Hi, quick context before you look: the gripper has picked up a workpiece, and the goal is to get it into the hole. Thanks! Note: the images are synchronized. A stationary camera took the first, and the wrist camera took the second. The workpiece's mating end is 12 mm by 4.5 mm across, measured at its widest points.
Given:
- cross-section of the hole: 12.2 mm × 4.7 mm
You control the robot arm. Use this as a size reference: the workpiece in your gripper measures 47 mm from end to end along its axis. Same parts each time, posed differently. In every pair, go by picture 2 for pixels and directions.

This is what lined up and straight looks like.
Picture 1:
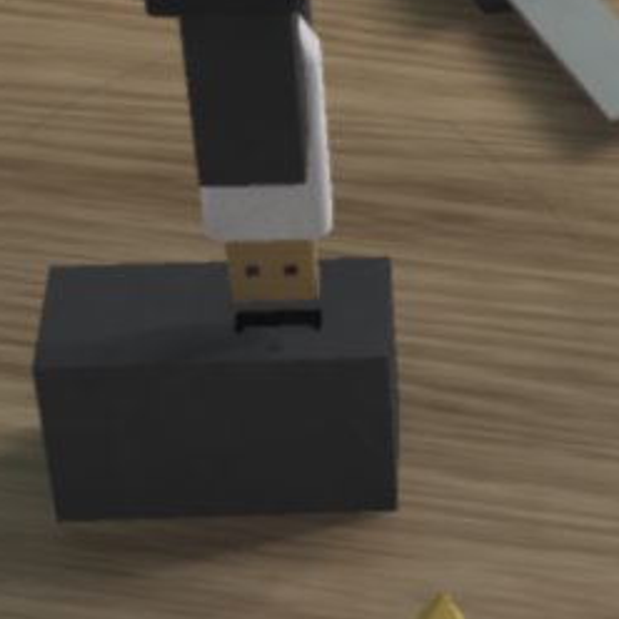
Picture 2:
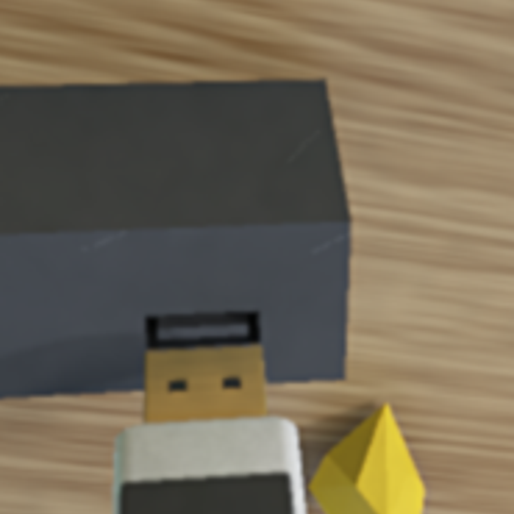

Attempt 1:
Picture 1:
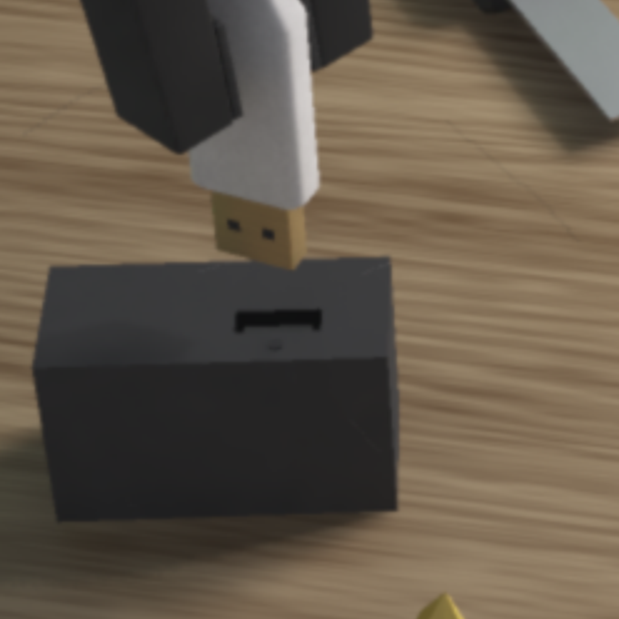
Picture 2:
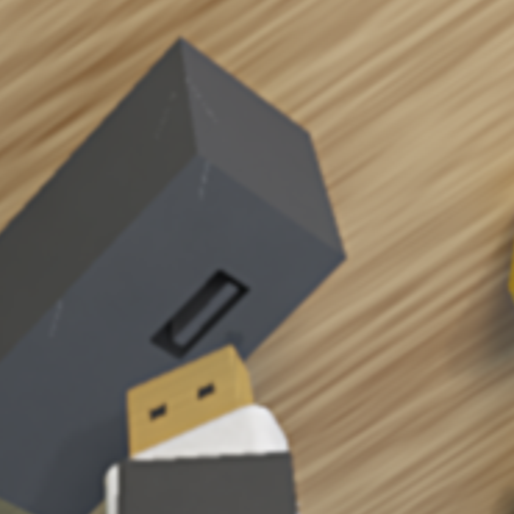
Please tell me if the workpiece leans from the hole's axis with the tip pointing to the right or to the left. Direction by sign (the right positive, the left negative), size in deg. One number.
0
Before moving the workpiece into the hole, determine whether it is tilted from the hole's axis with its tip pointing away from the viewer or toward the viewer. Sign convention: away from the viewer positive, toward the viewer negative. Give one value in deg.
0
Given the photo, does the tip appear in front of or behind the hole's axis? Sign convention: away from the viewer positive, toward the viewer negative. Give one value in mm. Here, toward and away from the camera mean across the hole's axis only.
0.1

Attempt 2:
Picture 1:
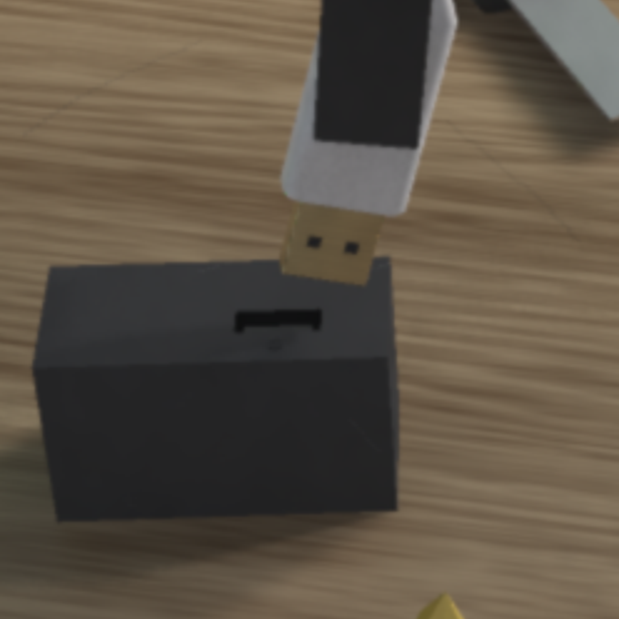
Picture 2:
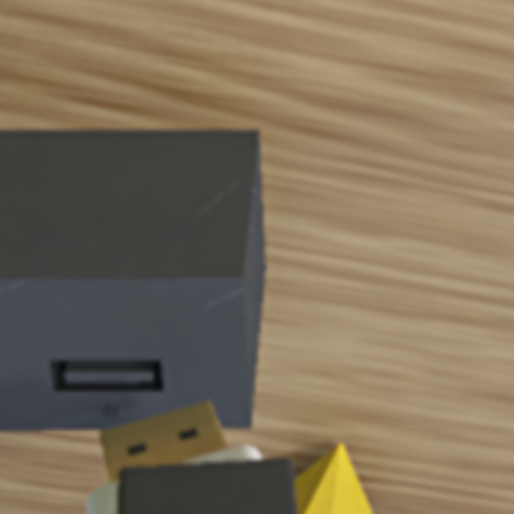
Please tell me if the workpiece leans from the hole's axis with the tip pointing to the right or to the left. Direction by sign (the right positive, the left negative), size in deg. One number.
-13
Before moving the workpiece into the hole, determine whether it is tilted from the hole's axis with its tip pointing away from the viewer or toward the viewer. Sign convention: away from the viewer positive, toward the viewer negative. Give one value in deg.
17

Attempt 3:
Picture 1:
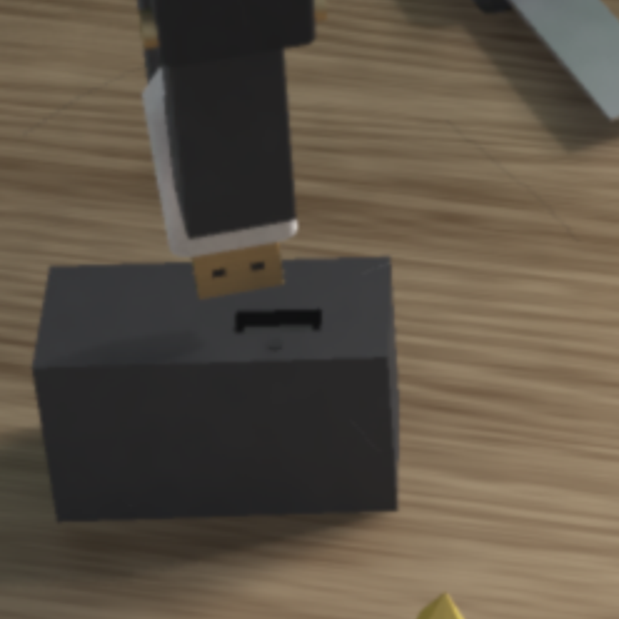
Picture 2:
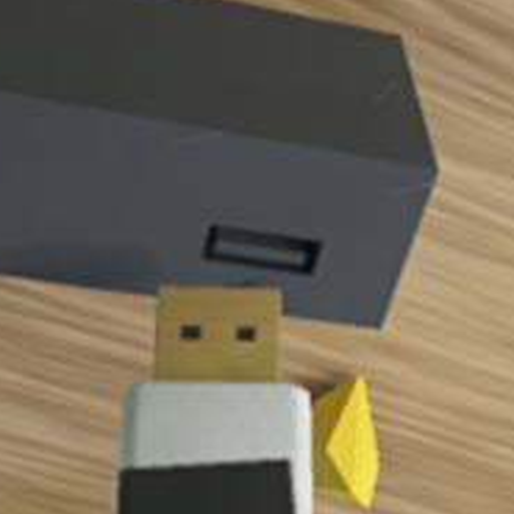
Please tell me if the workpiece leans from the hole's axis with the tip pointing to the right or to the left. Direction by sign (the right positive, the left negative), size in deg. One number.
4
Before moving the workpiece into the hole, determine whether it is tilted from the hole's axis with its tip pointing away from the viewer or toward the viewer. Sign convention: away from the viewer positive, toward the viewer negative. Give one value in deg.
-15
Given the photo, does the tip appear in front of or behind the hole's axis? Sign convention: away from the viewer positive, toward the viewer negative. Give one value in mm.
-0.6

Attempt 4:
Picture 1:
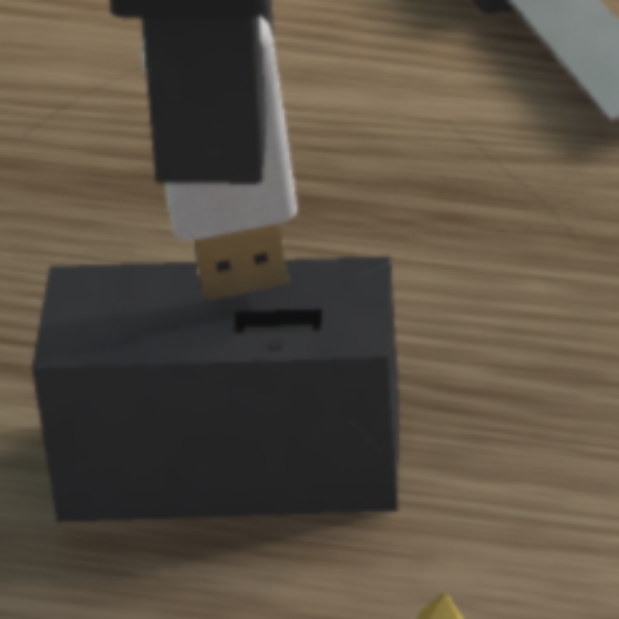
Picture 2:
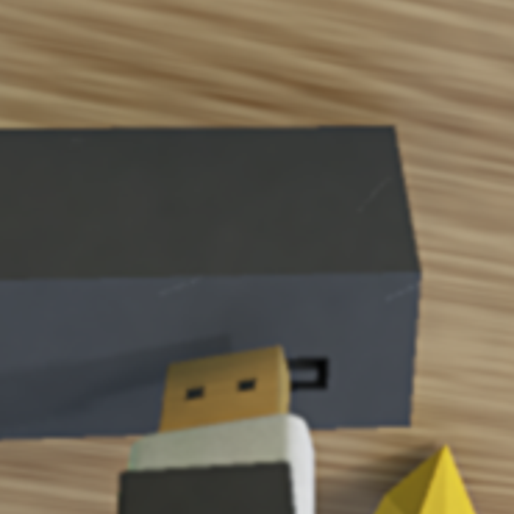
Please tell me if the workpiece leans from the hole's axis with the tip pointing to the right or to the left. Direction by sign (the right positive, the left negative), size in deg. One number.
3
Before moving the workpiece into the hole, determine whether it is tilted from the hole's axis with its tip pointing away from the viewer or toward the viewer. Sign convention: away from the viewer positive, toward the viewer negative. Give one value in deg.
1
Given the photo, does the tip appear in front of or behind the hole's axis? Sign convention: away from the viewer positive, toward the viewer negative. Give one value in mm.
-4.1

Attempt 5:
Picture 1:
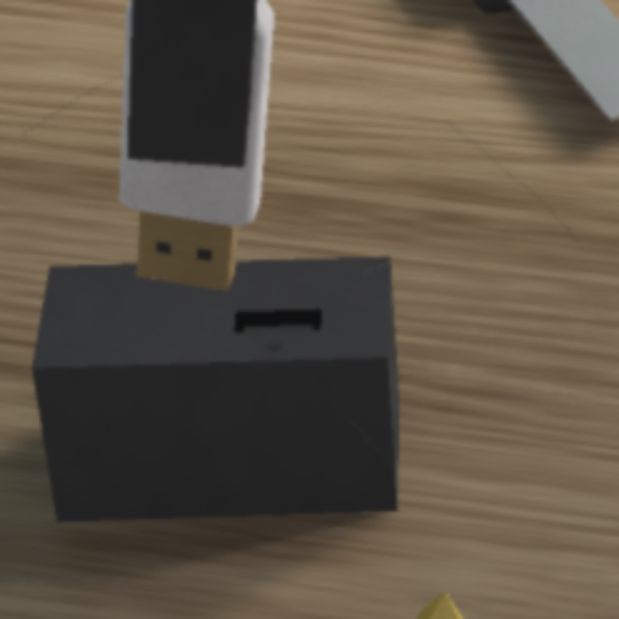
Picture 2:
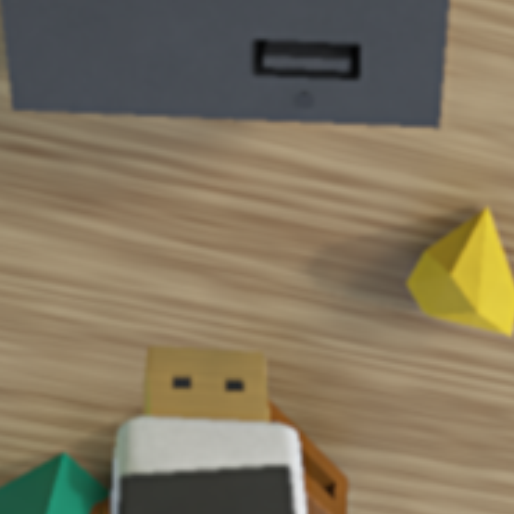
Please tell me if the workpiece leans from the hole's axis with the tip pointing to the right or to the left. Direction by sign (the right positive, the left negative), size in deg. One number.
-7
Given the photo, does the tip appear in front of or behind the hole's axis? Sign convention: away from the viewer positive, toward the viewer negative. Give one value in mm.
22.4
